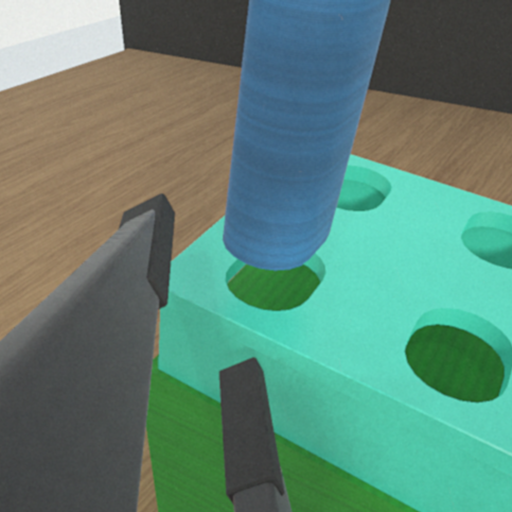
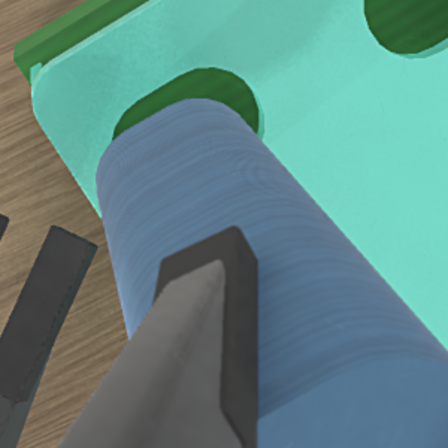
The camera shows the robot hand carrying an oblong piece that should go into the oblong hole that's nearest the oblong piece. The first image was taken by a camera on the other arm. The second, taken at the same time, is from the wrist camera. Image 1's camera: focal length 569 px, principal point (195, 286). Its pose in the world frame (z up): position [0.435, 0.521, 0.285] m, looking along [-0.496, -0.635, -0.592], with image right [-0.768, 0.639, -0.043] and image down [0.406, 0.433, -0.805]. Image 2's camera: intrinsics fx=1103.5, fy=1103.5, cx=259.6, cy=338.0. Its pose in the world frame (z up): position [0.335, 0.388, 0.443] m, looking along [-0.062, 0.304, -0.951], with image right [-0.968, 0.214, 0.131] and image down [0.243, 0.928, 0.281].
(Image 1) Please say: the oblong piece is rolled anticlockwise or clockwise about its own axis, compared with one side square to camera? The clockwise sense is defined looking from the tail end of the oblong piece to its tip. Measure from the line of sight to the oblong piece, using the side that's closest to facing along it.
clockwise
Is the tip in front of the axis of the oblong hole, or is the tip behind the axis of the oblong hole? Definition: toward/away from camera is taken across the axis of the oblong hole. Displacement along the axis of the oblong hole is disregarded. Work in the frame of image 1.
in front
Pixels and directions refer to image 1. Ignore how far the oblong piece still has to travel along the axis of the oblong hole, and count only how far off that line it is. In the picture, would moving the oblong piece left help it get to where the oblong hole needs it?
No
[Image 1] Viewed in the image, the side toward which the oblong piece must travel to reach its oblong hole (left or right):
Right
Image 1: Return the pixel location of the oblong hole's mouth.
(276, 272)
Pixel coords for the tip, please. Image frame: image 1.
(276, 232)
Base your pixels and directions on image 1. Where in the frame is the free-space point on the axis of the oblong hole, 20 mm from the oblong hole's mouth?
(286, 220)
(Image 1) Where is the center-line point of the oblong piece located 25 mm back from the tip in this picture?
(291, 154)
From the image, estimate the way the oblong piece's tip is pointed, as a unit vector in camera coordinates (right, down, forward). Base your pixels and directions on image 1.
[-0.06, 0.76, 0.64]
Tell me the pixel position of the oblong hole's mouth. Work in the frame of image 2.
(188, 138)
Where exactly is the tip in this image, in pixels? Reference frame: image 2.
(176, 170)
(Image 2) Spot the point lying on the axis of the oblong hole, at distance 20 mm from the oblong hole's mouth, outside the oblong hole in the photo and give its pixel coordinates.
(200, 157)
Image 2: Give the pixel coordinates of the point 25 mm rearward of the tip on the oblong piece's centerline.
(191, 200)
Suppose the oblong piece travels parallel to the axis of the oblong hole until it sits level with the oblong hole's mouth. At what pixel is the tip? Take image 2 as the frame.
(166, 150)
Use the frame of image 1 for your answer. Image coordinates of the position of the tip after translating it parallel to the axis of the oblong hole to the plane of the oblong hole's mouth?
(267, 282)
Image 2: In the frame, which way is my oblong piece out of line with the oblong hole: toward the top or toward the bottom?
bottom
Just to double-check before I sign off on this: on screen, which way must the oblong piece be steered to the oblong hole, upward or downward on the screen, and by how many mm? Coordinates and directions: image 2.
Upward, 2.8 mm
